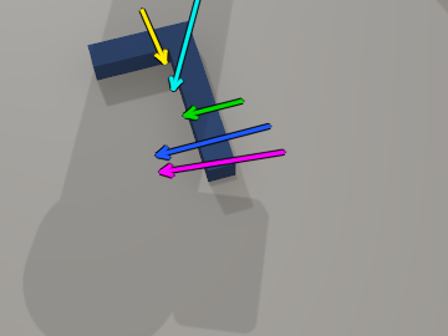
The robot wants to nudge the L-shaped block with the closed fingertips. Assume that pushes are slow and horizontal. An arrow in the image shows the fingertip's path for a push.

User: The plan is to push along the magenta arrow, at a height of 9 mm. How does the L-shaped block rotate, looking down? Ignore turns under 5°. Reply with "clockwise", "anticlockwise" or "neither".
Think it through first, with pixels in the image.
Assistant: The push goes from (283, 152) to (161, 172).
In the image, it goes mostly left.
The center of mass is at (175, 84).
The push's line passes below the center of mass.
Pushing left, below the center of mass, turns it clockwise.
Answer: clockwise
